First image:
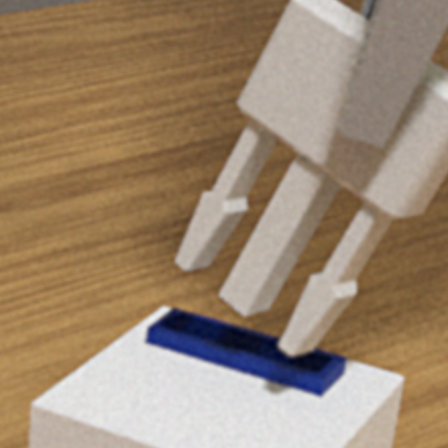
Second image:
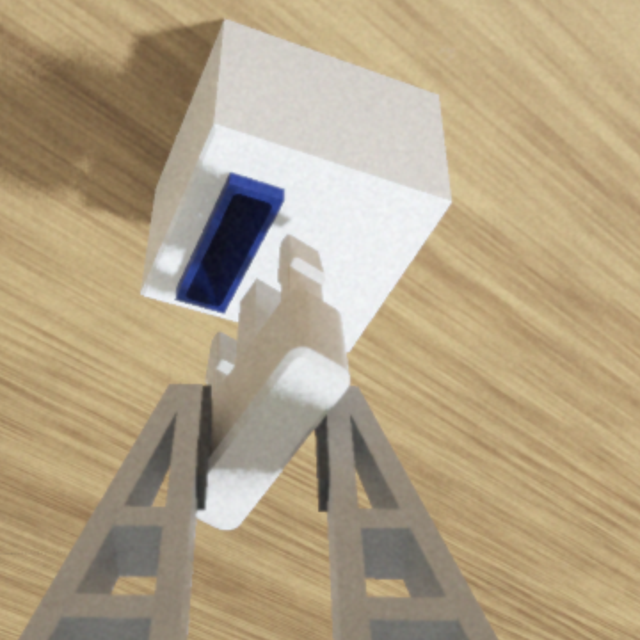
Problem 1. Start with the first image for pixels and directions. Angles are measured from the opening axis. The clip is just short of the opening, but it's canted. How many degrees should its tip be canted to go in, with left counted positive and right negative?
-20°
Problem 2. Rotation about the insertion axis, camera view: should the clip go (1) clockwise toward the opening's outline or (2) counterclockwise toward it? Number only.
2
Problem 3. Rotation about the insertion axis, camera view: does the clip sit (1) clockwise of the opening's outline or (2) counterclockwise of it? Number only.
1
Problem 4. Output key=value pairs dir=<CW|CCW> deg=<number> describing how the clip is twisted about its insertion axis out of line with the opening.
dir=CW deg=11
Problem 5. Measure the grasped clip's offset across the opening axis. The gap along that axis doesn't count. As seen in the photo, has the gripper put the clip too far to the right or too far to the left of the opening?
It has put it too far to the left.
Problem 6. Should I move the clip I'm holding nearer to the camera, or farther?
I should move it farther.
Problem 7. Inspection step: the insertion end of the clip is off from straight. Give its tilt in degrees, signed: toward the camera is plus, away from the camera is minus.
-2°
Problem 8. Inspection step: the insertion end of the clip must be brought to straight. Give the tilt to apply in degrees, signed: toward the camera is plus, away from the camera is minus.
2°
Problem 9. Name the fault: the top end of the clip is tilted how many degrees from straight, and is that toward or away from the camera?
2 degrees toward the camera
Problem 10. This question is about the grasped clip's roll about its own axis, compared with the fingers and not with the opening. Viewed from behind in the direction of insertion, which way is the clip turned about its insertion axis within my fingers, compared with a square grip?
Clockwise
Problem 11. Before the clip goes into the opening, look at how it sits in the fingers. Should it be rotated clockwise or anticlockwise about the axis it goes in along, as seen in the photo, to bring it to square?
It should be rotated anticlockwise.
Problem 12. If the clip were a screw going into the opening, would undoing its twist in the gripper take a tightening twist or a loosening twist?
It would take a loosening twist of 32 degrees.
